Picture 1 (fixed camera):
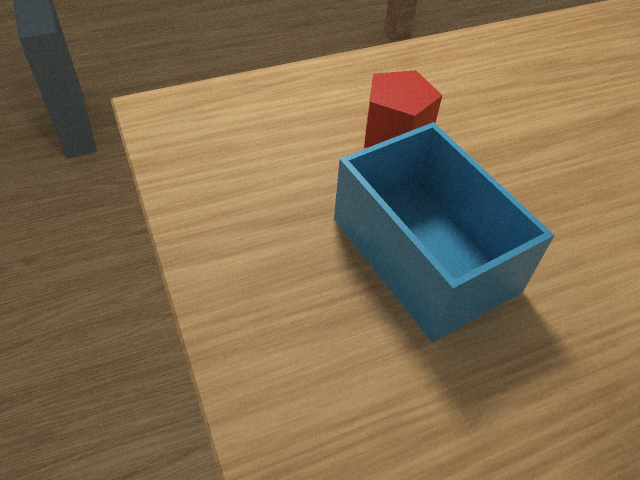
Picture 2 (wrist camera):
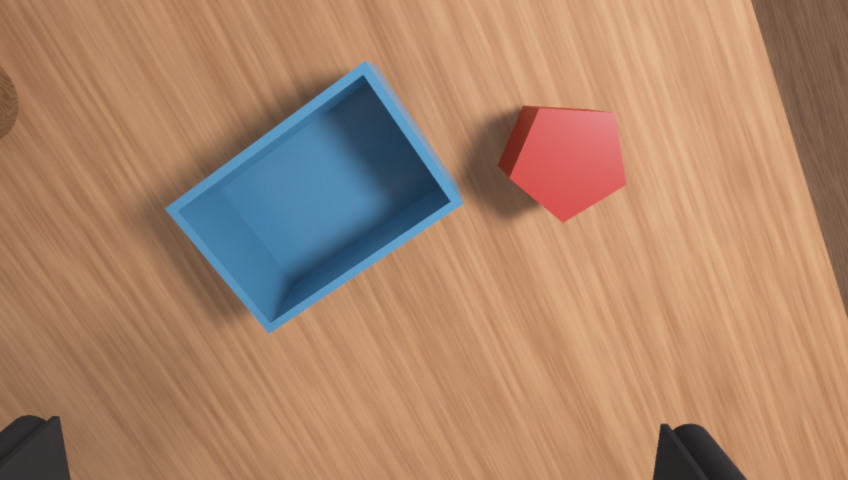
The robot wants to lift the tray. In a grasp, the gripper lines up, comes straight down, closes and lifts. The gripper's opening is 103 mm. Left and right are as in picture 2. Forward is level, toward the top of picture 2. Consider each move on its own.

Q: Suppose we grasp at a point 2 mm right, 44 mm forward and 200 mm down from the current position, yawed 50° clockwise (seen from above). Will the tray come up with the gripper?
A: Yes

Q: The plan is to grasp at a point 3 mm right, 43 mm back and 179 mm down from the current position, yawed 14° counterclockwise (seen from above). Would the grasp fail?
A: Yes.

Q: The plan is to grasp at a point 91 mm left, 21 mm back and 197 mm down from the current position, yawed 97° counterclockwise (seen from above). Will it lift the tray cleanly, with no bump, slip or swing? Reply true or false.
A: false

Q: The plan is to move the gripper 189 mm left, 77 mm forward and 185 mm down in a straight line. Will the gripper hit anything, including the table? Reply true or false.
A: false

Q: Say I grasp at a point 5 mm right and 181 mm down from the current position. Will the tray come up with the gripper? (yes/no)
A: yes

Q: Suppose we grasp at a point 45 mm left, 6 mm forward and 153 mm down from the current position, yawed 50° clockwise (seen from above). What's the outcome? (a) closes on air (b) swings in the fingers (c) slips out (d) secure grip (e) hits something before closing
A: a

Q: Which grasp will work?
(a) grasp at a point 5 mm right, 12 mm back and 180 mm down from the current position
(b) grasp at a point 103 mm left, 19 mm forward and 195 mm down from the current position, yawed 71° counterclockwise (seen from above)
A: (a)

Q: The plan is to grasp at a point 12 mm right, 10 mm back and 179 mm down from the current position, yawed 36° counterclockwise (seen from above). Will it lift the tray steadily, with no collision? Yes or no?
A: No

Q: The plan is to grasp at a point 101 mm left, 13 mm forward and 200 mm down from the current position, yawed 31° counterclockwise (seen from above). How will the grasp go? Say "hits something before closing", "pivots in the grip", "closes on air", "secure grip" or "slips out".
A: hits something before closing

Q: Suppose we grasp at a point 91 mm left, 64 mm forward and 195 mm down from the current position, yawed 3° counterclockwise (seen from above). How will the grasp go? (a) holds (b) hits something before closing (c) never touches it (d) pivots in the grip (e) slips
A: b

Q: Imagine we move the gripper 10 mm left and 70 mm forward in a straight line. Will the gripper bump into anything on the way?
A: No
